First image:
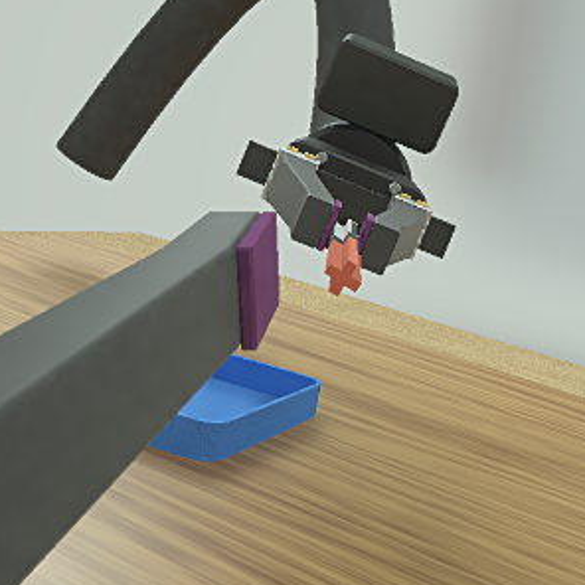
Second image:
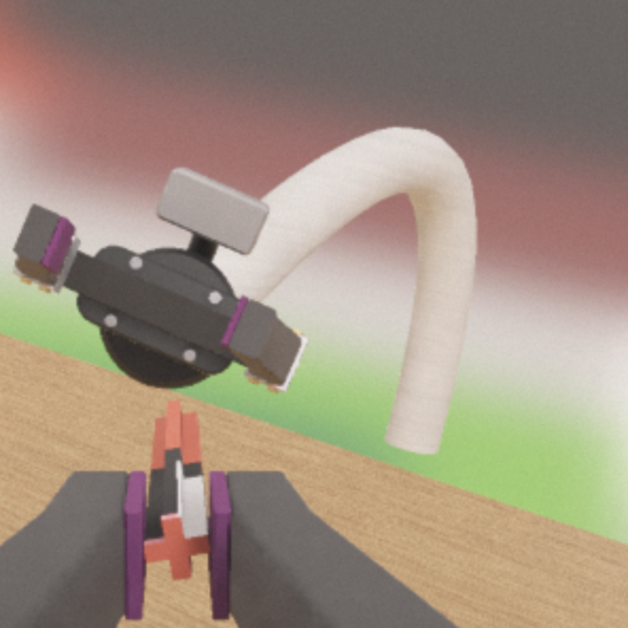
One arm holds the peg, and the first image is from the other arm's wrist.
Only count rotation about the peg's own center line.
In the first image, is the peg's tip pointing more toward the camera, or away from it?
toward

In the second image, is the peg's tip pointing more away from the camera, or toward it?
away

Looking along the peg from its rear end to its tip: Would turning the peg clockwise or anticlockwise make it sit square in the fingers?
clockwise
